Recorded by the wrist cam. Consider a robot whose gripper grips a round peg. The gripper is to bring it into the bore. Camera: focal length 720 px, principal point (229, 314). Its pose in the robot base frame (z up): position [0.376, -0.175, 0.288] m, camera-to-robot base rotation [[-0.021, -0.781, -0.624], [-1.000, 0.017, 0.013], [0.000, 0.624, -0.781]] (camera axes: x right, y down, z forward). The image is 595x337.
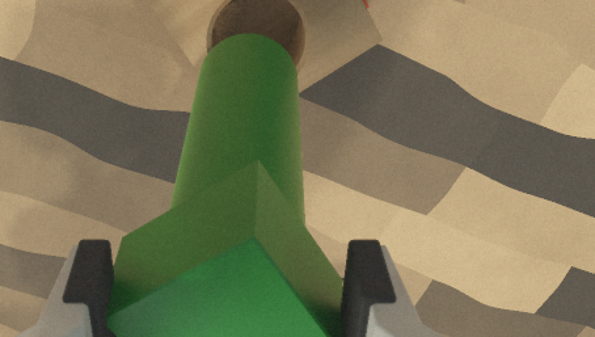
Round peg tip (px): (248, 83)
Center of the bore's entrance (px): (258, 42)
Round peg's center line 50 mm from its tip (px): (242, 158)
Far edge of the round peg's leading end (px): (252, 129)
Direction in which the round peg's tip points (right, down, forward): [0.05, -0.64, 0.77]
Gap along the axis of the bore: 22.7 mm
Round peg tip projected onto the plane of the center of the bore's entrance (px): (246, 58)
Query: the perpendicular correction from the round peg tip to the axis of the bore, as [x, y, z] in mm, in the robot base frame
[5.4, -3.9, 0.0]
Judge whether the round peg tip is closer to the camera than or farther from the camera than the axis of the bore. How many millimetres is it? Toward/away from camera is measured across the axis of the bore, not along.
Farther, 5.1 mm
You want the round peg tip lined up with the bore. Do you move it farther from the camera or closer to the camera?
Closer
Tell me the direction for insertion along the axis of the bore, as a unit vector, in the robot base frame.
[0.00, 0.00, -1.00]
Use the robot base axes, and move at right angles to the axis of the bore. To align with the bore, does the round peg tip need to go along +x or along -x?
+x
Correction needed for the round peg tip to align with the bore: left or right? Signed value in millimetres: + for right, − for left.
+4.3
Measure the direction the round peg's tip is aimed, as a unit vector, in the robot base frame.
[0.02, -0.05, -1.00]
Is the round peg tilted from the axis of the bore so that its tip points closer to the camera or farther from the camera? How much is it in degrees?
Closer, 1°
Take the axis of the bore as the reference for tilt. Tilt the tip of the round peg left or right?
Left
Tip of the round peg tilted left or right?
Right
